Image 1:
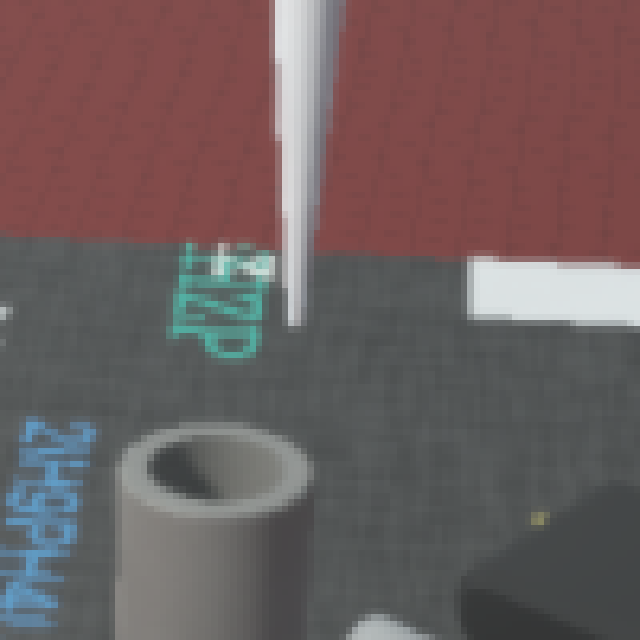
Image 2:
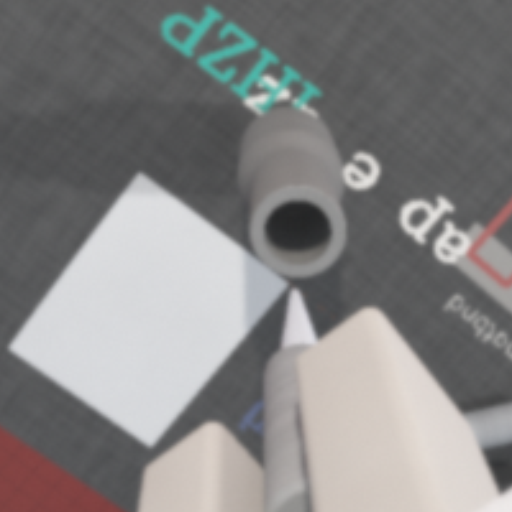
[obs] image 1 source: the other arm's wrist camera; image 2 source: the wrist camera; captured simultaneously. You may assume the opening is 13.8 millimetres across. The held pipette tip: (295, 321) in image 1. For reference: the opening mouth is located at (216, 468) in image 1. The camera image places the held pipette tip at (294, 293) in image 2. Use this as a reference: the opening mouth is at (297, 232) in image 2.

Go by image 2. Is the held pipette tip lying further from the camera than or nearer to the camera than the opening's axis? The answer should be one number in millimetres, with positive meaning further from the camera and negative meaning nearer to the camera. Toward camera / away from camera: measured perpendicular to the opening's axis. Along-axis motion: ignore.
8.2

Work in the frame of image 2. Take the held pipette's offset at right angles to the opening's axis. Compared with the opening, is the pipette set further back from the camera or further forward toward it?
Further back

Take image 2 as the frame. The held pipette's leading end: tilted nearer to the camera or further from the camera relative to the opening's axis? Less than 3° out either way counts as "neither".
neither
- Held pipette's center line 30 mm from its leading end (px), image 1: (307, 37)
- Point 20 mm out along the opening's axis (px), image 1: (222, 286)
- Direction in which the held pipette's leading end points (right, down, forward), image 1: [0.00, 0.90, 0.43]
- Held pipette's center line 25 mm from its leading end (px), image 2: (298, 338)
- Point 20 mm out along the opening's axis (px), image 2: (301, 259)
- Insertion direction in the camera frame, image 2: [0.03, -0.46, 0.89]
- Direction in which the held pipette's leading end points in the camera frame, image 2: [0.03, -0.46, 0.89]
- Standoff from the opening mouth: 14.4 mm
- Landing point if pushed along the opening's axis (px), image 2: (292, 272)
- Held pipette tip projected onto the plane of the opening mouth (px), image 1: (290, 451)
